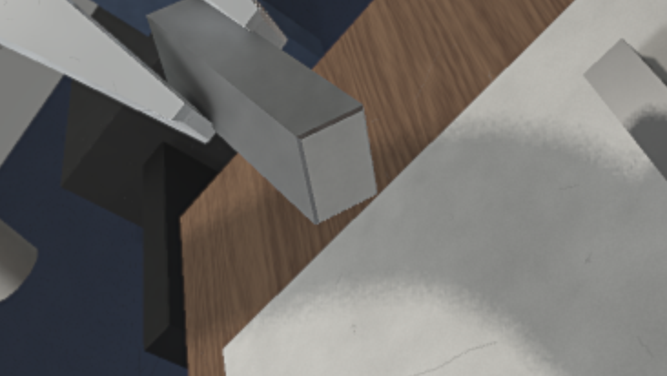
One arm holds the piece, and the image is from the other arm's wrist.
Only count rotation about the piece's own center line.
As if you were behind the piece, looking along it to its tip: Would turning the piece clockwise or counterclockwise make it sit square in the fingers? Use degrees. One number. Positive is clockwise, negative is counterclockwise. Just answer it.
32
